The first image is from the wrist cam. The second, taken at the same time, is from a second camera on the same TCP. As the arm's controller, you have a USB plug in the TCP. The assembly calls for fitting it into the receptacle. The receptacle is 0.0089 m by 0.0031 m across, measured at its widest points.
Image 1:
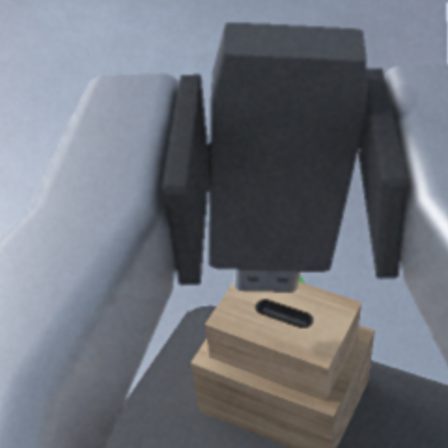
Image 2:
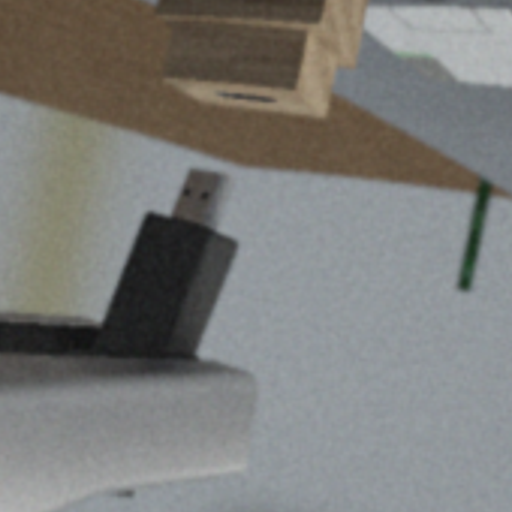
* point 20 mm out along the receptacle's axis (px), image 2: (213, 245)

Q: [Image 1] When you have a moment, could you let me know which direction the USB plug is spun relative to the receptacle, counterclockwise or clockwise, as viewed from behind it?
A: Counterclockwise

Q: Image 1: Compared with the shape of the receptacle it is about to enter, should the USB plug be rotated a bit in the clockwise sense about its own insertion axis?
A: Yes
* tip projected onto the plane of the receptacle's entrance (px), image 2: (231, 86)
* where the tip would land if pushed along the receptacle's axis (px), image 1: (267, 338)
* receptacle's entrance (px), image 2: (244, 97)
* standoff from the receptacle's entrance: 11.3 mm
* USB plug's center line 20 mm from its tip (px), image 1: (277, 187)

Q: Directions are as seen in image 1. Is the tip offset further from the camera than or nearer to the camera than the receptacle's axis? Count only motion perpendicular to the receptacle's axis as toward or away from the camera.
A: nearer
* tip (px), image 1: (266, 284)

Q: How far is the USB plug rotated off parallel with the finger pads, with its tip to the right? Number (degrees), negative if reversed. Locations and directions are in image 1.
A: -6
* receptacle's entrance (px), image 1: (284, 313)
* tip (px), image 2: (213, 173)
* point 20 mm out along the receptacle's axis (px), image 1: (283, 211)
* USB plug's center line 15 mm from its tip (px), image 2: (167, 285)

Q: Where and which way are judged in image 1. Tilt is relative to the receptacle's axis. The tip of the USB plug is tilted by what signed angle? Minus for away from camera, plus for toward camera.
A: -10°

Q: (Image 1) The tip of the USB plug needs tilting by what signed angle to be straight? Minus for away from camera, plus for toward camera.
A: +10°

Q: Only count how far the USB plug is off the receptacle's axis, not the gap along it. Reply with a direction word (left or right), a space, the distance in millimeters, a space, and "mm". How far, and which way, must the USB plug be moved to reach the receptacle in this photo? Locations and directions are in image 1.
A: right 2.3 mm
